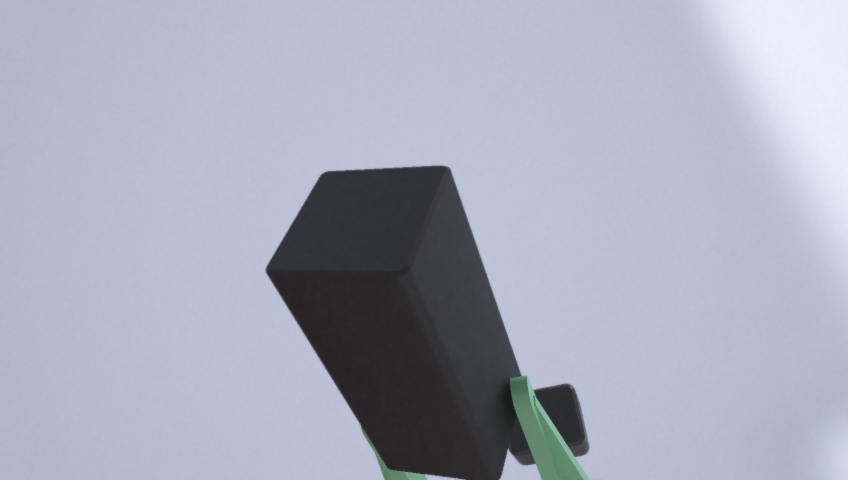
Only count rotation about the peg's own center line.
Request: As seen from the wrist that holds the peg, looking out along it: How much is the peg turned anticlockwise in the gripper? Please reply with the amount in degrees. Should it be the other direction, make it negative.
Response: 17
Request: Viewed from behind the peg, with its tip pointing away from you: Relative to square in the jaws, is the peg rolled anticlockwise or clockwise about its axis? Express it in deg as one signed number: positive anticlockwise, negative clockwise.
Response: 17
